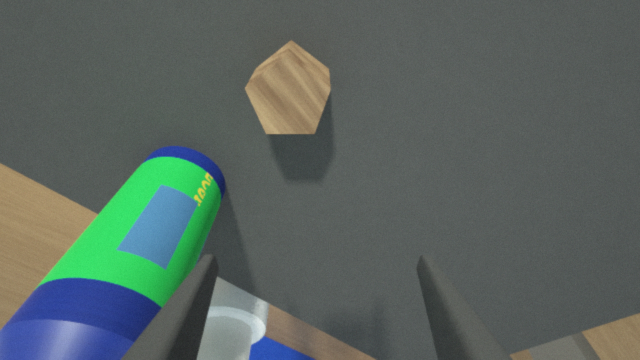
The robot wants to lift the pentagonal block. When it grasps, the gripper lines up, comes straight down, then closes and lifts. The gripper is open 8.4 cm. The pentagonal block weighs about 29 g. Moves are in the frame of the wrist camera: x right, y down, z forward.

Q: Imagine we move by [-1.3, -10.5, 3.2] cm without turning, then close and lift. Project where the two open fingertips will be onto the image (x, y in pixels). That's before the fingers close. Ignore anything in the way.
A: [212, 44] and [372, 45]

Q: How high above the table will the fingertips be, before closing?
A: 2.2 cm

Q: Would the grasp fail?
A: Yes

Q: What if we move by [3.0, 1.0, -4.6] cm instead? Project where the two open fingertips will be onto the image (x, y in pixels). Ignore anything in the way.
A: [271, 348] and [589, 348]

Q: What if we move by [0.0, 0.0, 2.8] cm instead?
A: [235, 246] and [400, 246]
